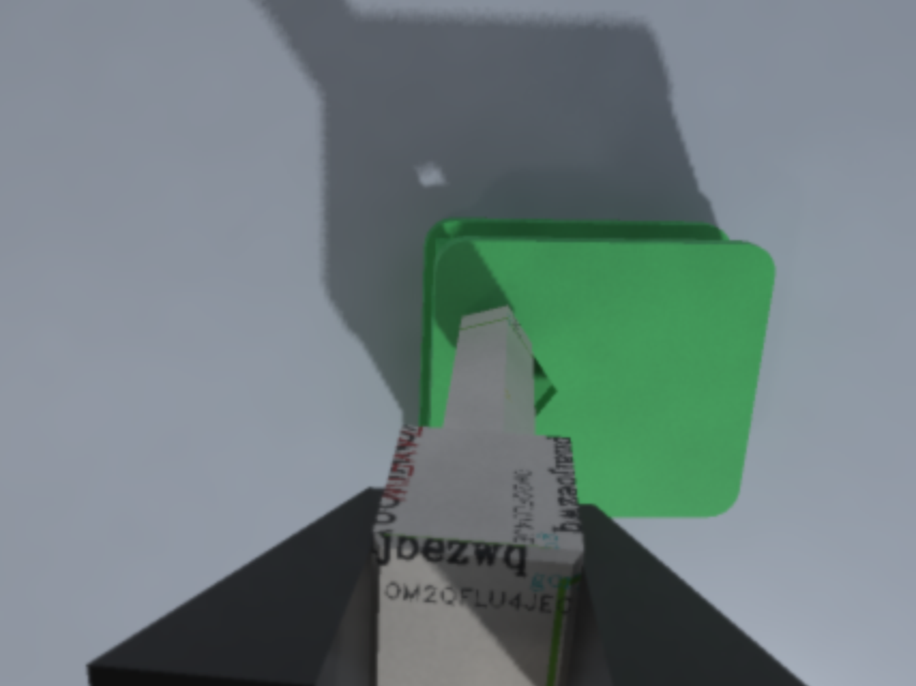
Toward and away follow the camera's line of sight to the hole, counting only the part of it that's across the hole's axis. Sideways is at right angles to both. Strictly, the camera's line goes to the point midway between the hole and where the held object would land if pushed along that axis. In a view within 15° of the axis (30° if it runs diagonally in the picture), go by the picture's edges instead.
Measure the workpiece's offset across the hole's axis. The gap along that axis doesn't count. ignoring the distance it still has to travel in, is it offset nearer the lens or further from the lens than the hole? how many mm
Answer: nearer the lens, 12.2 mm
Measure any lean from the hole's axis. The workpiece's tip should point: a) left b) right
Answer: a
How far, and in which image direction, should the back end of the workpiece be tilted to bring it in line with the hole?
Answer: 10° to the right
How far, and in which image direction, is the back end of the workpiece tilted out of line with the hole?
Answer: 10° to the left
